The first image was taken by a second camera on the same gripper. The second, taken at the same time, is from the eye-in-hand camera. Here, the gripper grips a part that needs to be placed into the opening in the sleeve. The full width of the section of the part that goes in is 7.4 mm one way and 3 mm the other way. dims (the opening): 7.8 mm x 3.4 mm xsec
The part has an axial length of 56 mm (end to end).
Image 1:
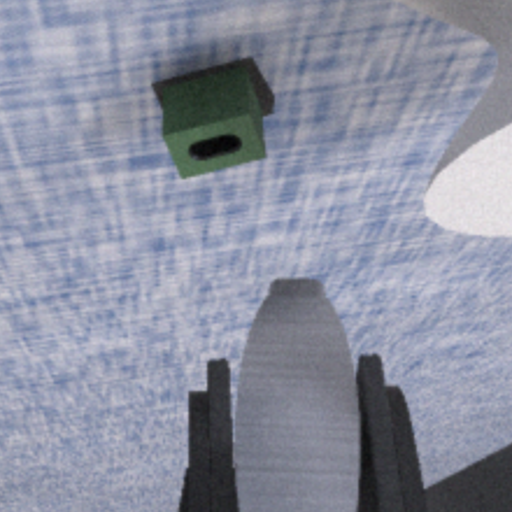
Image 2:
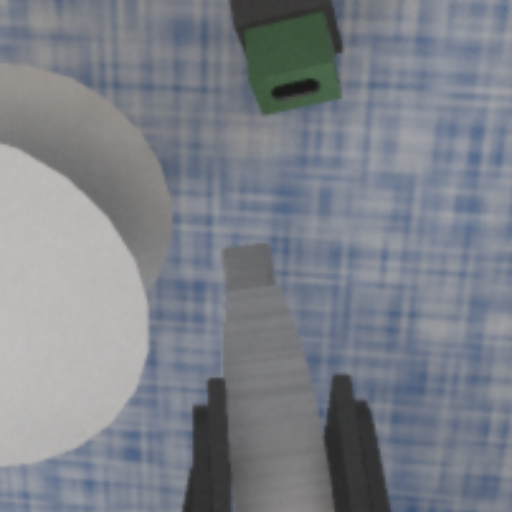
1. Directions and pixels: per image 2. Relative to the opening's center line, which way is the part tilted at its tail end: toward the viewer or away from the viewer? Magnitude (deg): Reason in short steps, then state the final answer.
If it were straight, the part would be seen about 58° from end-on
It's seen about 77° from end-on
Its tail end leans 77 - 58 = 19° away from the viewer, so its tip points toward the viewer
Final answer: 19° away
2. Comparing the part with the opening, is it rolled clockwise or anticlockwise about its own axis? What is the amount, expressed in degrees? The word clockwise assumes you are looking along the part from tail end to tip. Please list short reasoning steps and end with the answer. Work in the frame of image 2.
Across its tip, its midline runs from (221, 250) to (269, 244)
Matched to the opening, that would run from (221, 251) to (269, 242)
So it's rolled about 17° clockwise
Final answer: 17° clockwise
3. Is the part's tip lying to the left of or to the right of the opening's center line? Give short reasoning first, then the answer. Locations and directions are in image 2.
Tip at (245, 247), opening at (295, 89)
Gap along the axis ≈ 30.1 mm
Pushed straight in, it lands at (235, 96)
Its miss has a component of 60.3 px to the left
Scale that way ≈ 5.93 px/mm
Offset = 60.3 / 5.93 = 10.2 mm
Final answer: left
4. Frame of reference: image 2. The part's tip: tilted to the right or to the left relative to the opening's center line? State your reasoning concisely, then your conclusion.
Tip at (245, 247)
30 mm back along its center line: (275, 459)
If it were straight, that would be at (258, 445)
The difference has a component of 14.2 px to the right
At about 7.51 px/mm, that's 14.2 / 7.51 = 1.9 mm
Its tail end leans asin(1.9 / 30) = 4° that way, so its tip points to the left
Final answer: left
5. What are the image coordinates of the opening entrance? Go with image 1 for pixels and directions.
(214, 147)
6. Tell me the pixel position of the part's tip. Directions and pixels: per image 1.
(297, 287)
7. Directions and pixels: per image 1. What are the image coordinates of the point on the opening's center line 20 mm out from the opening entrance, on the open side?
(219, 241)
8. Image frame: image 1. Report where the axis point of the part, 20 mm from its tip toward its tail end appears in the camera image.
(296, 372)
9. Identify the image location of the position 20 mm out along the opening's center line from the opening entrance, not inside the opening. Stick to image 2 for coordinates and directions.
(307, 185)
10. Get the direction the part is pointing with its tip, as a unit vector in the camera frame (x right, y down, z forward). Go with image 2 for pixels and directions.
[-0.13, -0.93, 0.36]
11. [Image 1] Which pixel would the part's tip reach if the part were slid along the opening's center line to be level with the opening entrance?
(279, 140)
